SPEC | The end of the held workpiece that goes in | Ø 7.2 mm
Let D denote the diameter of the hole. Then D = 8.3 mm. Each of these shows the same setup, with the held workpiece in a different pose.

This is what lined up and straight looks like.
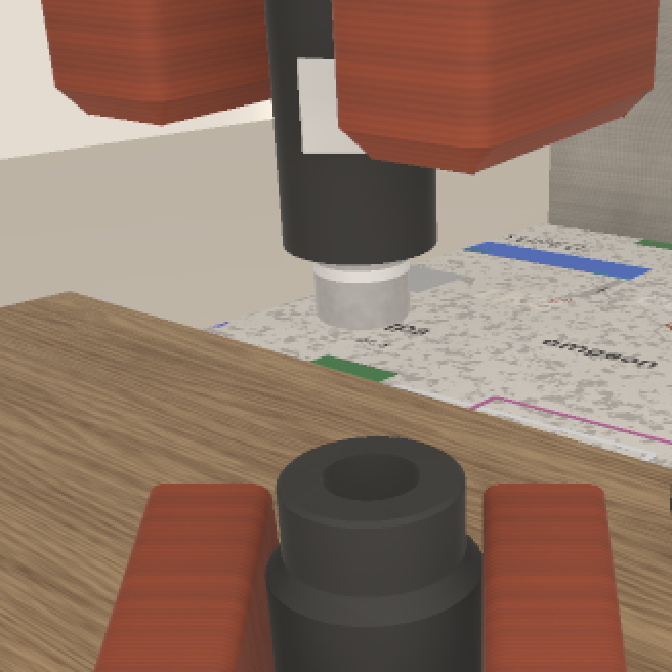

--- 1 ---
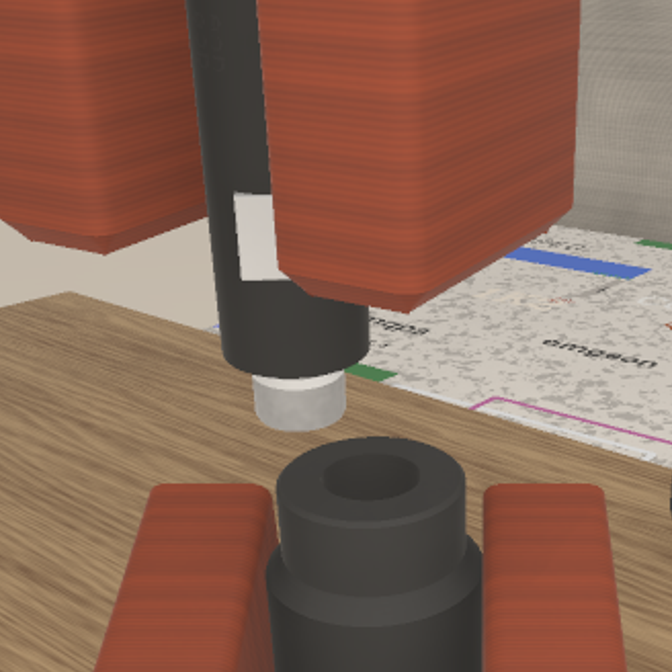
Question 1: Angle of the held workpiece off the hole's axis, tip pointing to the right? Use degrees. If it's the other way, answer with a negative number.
0

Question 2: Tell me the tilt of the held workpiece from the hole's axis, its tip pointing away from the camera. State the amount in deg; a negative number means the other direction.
3

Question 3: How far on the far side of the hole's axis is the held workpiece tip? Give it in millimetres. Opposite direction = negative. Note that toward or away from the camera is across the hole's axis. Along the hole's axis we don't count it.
1.0

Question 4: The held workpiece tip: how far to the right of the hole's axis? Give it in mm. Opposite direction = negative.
-5.3

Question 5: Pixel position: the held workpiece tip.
(301,411)

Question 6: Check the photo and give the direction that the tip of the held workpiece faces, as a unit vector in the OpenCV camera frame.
[-0.01, 0.86, 0.51]

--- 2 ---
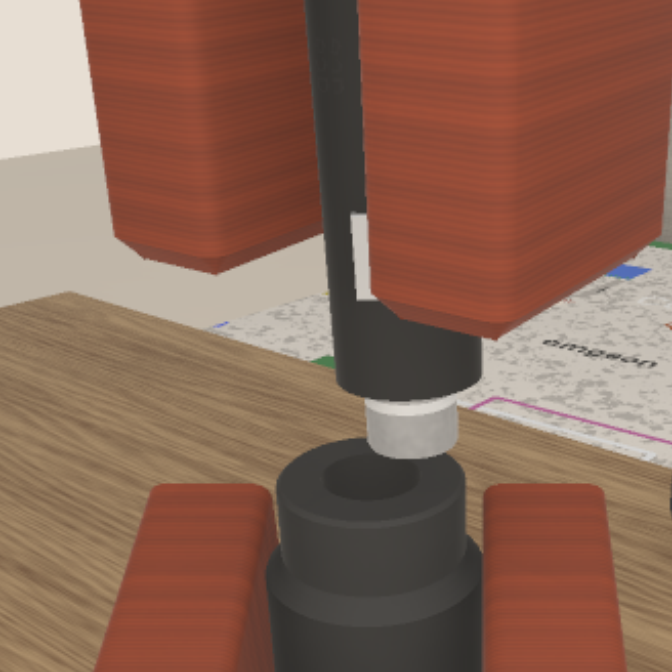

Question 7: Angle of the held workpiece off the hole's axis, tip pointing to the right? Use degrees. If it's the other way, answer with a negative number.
2

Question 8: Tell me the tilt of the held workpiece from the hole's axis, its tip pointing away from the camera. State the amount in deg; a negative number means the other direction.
-3

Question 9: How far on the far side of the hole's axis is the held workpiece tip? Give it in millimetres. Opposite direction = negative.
-1.5

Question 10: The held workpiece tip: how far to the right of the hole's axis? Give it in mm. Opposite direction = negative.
3.5

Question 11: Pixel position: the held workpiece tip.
(413,441)

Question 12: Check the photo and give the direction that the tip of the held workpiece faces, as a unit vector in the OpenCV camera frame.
[0.03, 0.91, 0.42]

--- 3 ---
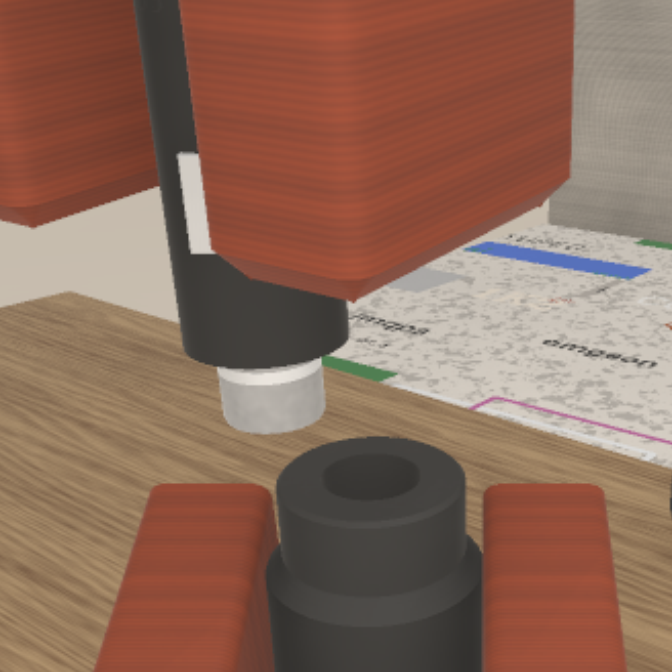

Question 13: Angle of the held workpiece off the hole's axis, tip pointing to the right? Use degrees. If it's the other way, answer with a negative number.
1

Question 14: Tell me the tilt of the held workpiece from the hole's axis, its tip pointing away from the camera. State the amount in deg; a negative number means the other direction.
-1

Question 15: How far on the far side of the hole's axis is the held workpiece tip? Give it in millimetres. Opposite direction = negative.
-8.4

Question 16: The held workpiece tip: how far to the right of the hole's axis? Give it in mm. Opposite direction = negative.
-7.0

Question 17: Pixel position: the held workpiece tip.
(275,413)

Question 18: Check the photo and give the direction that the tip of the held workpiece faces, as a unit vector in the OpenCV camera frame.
[0.02, 0.89, 0.45]

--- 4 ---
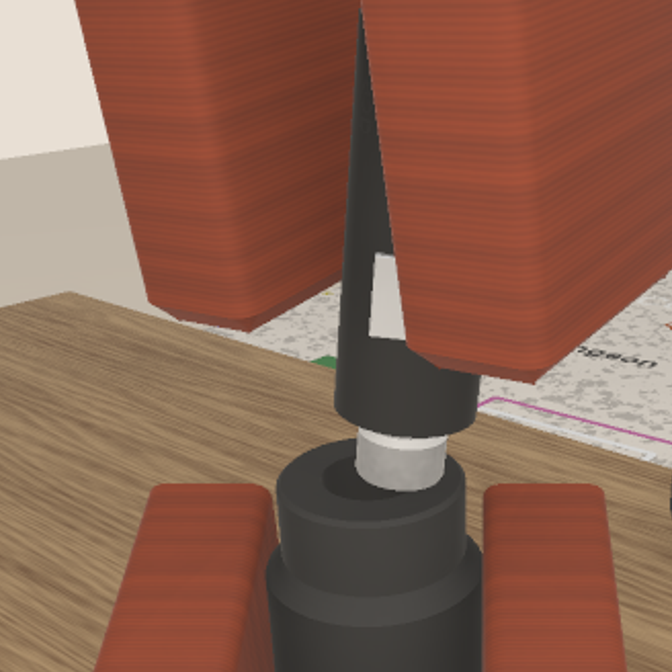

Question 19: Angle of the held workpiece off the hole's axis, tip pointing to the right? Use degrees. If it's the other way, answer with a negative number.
-6

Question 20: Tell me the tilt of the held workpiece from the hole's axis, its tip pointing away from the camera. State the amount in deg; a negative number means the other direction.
-1

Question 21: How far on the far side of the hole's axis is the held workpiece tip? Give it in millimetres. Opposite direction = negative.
-0.4

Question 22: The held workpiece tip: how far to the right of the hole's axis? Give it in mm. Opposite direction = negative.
2.3

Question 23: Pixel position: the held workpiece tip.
(399,471)

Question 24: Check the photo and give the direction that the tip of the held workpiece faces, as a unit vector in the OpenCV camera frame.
[-0.11, 0.89, 0.44]

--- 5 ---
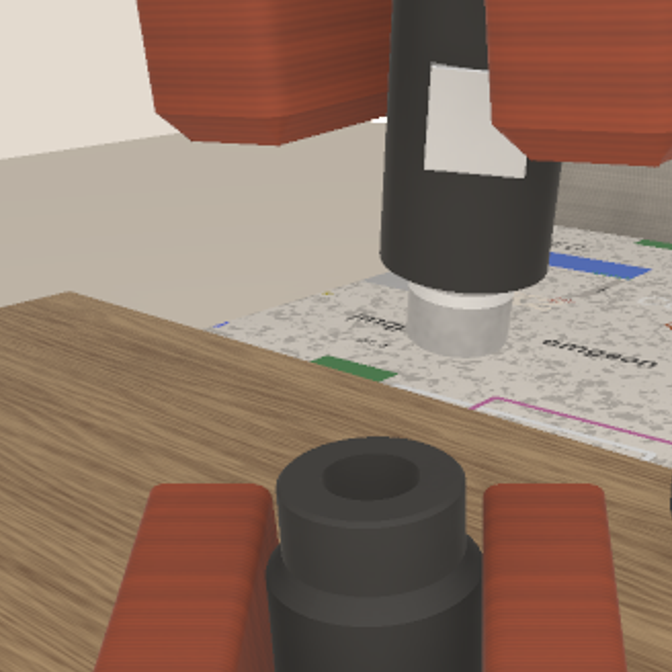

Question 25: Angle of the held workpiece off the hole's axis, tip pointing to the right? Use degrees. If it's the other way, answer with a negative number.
-5

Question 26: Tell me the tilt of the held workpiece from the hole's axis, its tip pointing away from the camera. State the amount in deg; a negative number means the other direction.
4

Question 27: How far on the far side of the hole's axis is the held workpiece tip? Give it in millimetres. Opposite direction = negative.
-8.6

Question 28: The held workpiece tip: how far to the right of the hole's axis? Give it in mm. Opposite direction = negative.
6.8

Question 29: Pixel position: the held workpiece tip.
(457,335)

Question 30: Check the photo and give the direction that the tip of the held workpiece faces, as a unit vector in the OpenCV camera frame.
[-0.09, 0.84, 0.53]

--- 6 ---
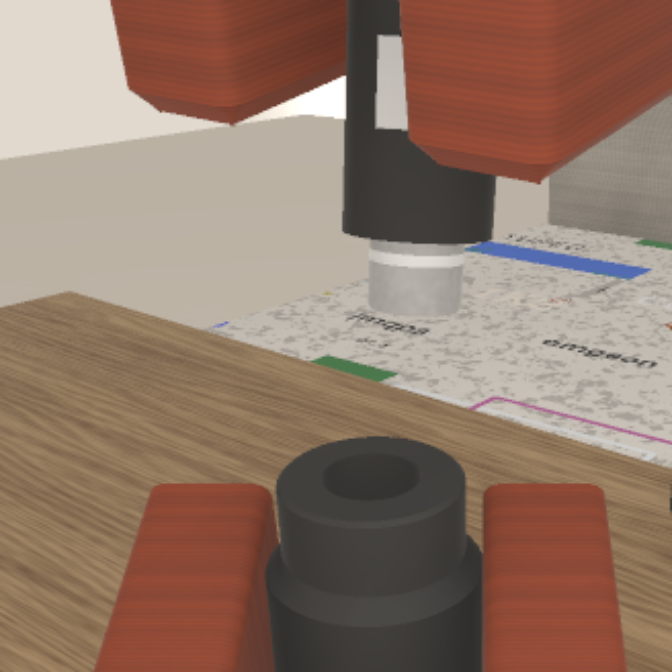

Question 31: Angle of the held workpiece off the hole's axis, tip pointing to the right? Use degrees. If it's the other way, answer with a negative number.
-4

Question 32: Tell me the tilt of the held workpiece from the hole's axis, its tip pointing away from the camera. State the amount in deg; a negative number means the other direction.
-10

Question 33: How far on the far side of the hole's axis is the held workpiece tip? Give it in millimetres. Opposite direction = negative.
0.7

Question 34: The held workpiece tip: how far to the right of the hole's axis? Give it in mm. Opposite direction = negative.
3.9

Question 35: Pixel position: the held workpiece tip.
(414,308)

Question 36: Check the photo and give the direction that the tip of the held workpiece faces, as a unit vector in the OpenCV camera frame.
[-0.06, 0.95, 0.31]

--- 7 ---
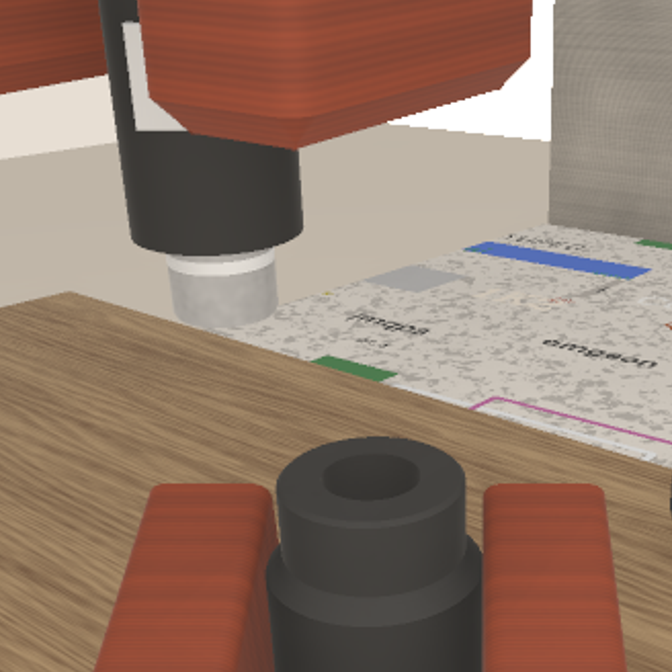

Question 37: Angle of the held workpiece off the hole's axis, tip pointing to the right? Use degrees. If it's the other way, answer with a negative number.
0

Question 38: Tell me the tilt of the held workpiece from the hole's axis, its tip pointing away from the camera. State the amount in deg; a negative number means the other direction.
0

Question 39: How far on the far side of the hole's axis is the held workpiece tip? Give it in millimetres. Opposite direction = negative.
-6.5

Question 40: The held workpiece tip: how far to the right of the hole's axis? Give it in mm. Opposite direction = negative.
-9.9

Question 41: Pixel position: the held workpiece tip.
(226,310)

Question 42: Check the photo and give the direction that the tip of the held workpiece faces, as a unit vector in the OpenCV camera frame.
[0.00, 0.88, 0.47]
